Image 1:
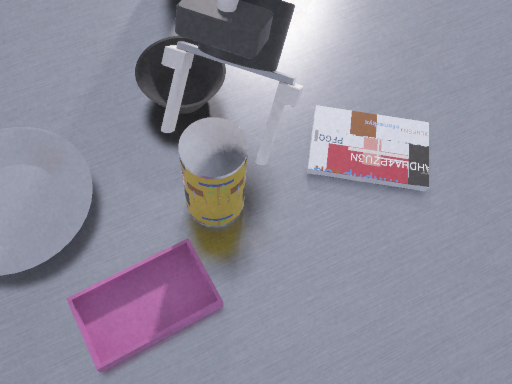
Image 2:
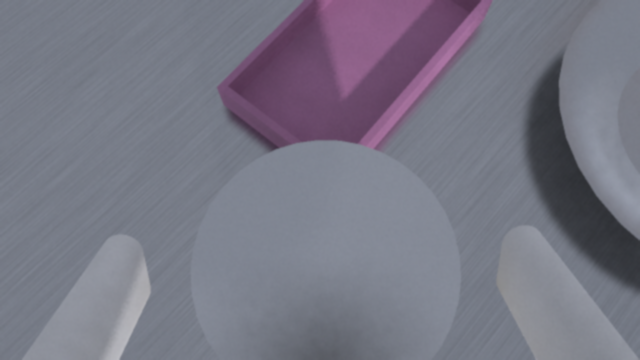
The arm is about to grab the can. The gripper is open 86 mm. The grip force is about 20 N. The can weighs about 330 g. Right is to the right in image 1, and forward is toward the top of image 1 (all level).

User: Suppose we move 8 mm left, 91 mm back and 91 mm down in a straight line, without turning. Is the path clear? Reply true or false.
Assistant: false
